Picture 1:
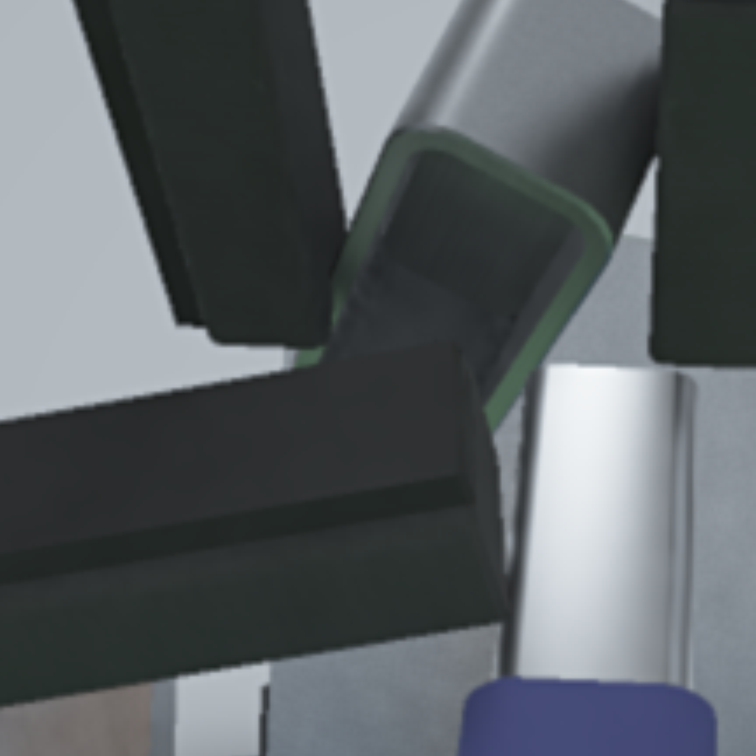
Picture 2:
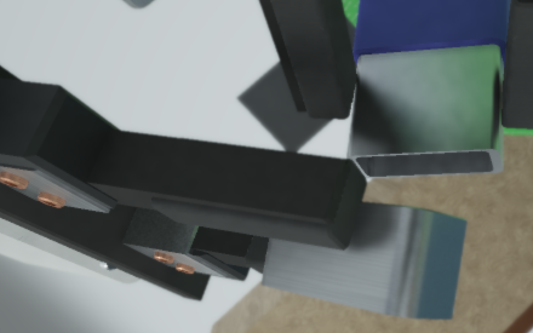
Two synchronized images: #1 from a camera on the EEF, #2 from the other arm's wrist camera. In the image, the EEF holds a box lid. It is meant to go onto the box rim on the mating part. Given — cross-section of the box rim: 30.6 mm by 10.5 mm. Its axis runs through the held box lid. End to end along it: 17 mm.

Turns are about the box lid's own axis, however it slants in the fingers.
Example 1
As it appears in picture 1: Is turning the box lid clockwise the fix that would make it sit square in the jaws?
no
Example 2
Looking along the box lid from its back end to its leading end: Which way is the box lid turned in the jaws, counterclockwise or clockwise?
counterclockwise
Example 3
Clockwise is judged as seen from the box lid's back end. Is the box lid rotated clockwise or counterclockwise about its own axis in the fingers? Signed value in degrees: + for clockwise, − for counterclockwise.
-21
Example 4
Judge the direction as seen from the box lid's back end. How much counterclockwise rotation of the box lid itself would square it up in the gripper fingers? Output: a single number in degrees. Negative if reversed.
-21
